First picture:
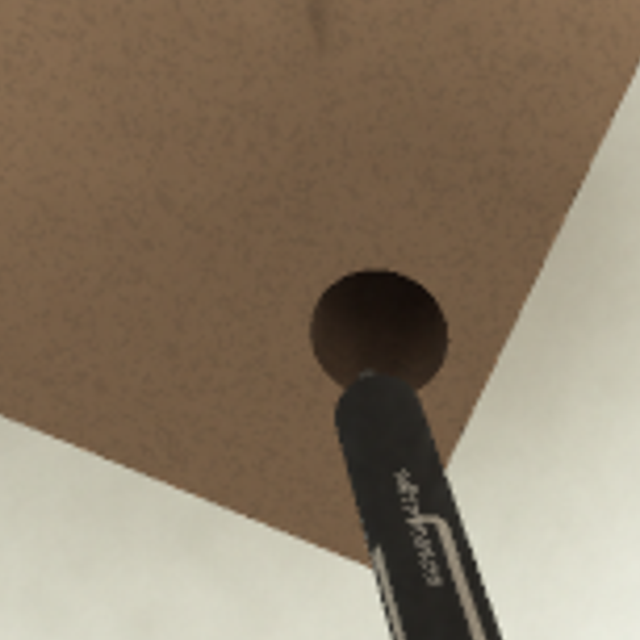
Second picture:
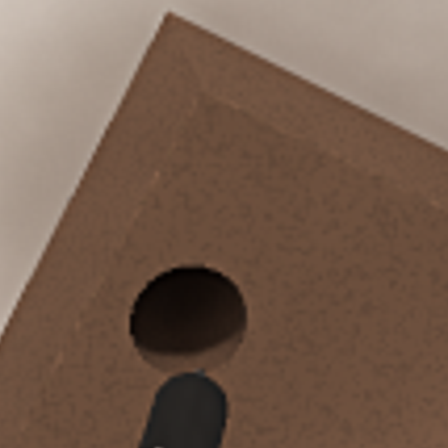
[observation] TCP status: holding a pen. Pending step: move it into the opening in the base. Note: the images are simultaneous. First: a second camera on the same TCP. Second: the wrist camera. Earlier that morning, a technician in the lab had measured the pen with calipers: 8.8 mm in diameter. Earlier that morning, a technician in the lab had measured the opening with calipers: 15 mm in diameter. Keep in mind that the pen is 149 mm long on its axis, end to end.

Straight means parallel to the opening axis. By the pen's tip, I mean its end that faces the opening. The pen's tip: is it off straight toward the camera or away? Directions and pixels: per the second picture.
Away, by 4°.
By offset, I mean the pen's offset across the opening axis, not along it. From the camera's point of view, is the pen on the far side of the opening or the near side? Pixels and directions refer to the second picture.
The far side
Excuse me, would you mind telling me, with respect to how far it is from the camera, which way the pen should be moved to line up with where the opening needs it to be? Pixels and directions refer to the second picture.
Nearer the camera
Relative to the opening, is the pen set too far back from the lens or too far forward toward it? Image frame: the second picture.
Too far back from the lens, 1.4 mm.
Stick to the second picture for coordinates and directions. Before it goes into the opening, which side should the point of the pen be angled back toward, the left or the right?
It should be angled back toward the left.
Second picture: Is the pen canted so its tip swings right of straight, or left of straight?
Right
